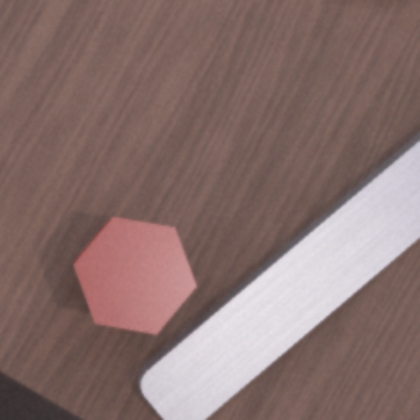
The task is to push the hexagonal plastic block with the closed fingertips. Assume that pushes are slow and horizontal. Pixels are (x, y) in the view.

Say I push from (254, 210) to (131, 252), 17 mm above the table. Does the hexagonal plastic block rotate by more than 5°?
Yes
